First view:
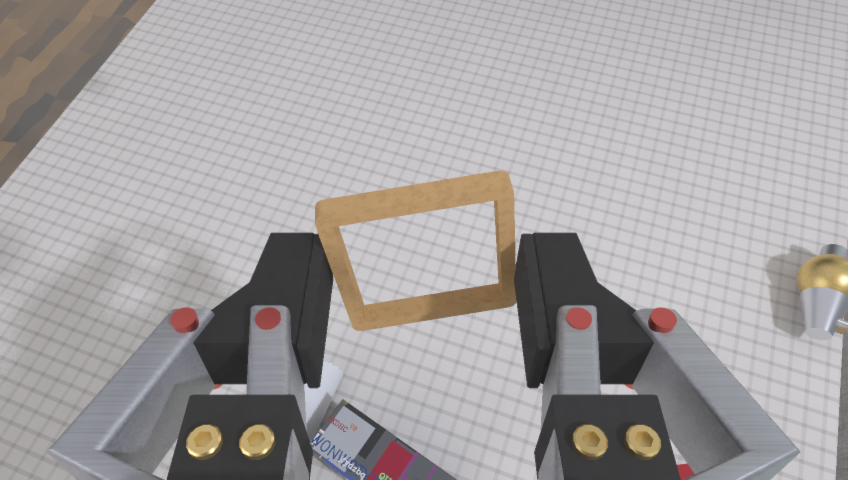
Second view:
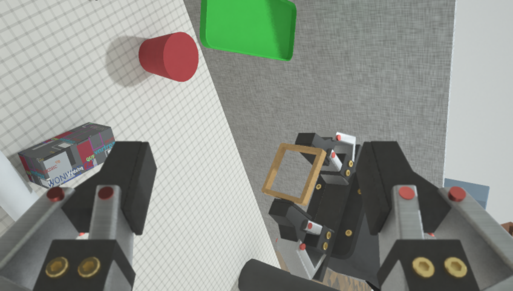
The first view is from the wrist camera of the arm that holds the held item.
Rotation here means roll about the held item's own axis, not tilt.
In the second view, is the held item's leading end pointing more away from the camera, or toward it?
toward
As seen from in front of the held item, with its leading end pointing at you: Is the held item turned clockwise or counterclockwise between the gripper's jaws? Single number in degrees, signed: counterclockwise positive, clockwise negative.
-7
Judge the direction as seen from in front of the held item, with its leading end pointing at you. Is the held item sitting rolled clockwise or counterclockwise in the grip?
clockwise
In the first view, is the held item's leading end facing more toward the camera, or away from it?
away
